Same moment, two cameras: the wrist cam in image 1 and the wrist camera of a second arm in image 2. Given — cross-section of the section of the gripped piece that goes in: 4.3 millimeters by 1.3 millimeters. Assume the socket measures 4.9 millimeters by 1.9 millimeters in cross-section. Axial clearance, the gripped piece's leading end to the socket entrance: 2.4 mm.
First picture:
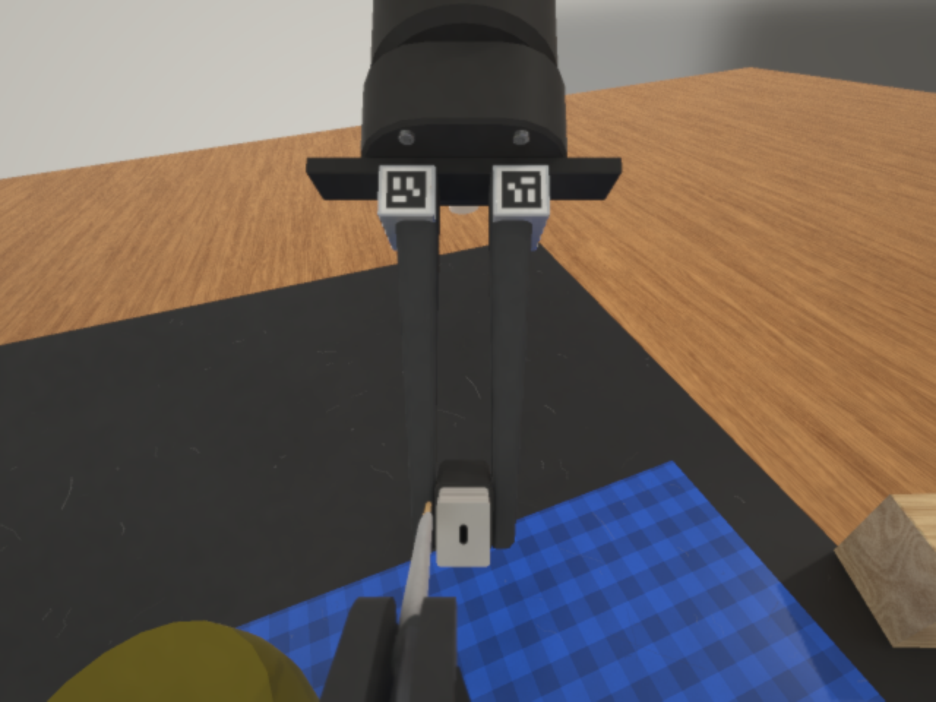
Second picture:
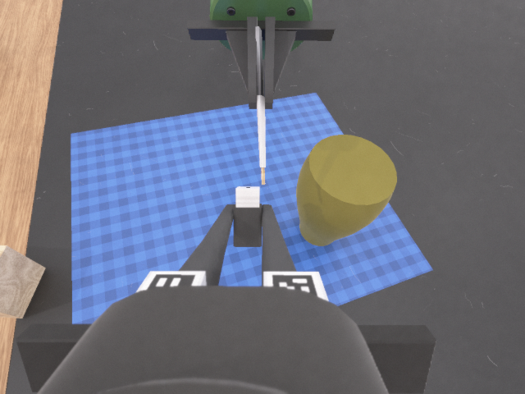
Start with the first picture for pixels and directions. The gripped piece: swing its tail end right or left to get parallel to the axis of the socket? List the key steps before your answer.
Tip at [427, 509]
50 mm back along its center line: [408, 650]
If it were straight, that would be at [394, 649]
The difference has a component of 13.1 px right
At about 7.1 px/mm, that's 13.1 / 7.1 = 1.8 mm
Its tail end leans asin(1.8 / 50) = 2° that way, so its tip points left
Final answer: left
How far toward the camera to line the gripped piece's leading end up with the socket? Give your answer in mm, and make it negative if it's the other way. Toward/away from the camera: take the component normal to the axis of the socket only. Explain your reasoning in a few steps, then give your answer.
The first picture: tip at [427, 509], socket at [463, 534]
The second picture: tip at [263, 184], socket at [248, 187]
Let g be the gap along the axis, d the offset away from the first picture's camera, and s the offset to the right in the first picture
s ≈ -10.1 mm
In the first picture it looks -5.7 mm out along the axis: 0.42 g + 0.91 d + 0.09 s = -5.7
In the second picture it looks 1.8 mm out along the axis: 1.0 g + 0.07 d + 0.01 s = 1.8
Solving: g = 2.3 mm, d = -6.3 mm
Final answer: -6.3
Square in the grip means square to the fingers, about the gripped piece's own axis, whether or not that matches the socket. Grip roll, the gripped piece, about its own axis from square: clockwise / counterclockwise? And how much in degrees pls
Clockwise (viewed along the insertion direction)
16° clockwise
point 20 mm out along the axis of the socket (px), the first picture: [462, 576]
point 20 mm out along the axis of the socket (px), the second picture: [248, 154]
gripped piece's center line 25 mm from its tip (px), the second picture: [262, 141]
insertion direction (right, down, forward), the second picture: [-0.01, 0.99, 0.11]
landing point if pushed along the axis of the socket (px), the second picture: [263, 188]
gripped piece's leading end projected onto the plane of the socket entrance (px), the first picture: [428, 506]
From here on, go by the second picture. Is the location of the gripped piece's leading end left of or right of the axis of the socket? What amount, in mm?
9.1 mm right
